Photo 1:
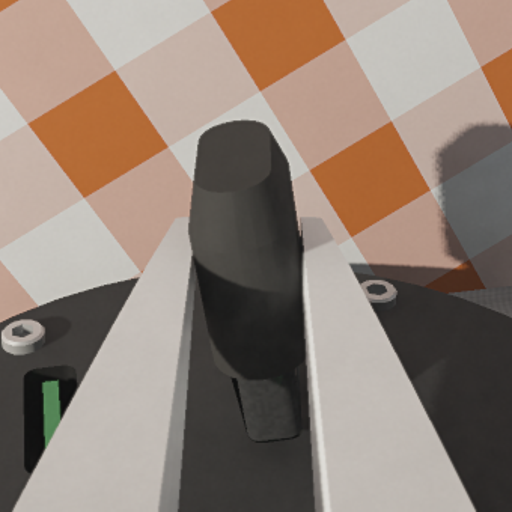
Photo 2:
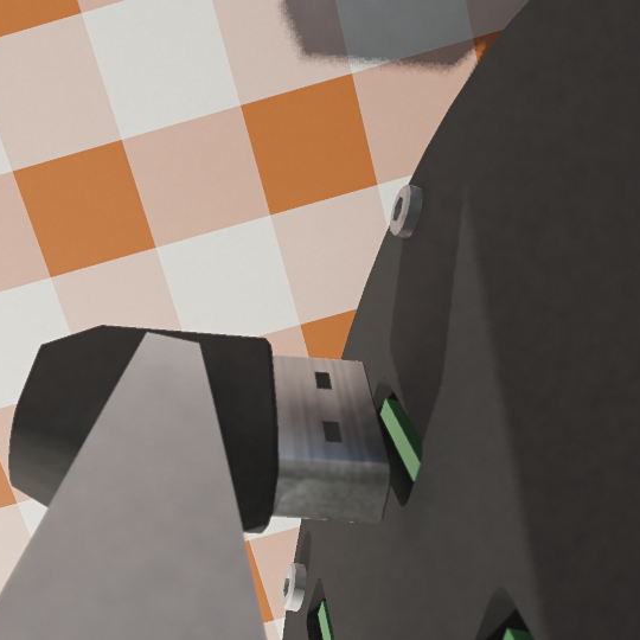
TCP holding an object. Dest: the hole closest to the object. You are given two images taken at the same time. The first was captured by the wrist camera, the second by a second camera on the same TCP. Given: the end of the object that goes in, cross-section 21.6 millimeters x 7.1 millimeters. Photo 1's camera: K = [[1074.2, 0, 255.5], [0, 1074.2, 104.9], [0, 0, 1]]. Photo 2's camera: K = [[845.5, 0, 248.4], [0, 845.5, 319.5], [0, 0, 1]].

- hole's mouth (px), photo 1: (261, 388)
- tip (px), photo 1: (273, 385)
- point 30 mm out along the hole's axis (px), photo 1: (261, 203)
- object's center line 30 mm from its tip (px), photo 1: (240, 197)
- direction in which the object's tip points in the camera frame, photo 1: [0.15, 0.90, 0.42]
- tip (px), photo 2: (371, 436)
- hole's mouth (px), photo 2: (391, 435)
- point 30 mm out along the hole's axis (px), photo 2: (128, 380)
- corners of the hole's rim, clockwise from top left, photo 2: (381, 370), (425, 447), (403, 514), (364, 424)
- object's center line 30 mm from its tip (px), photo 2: (89, 415)
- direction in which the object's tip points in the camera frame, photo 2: [0.99, 0.08, 0.06]
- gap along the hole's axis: 3.5 mm
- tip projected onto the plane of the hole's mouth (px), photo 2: (401, 442)
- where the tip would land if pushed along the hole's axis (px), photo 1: (273, 405)
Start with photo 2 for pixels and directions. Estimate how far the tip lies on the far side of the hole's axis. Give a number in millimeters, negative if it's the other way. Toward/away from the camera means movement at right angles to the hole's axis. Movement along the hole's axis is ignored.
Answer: -4.0
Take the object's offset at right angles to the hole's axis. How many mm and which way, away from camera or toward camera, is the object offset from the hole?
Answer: 4.0 mm toward the camera.
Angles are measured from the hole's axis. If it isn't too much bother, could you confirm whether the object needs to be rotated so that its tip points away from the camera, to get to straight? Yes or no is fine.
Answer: Yes
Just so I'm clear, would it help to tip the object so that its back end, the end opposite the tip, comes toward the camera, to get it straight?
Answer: Yes
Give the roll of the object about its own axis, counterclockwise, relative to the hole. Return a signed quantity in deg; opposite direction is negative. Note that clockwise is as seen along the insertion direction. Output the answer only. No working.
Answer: -12
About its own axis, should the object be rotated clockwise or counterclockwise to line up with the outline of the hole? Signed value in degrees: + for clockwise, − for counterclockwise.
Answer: -12
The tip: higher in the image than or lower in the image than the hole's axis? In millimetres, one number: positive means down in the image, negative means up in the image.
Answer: 0.6
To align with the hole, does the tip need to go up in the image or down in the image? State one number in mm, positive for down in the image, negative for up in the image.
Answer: -0.6
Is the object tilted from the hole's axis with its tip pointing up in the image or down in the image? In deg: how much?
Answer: up, 8°
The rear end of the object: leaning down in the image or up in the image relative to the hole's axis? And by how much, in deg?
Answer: down, 8°
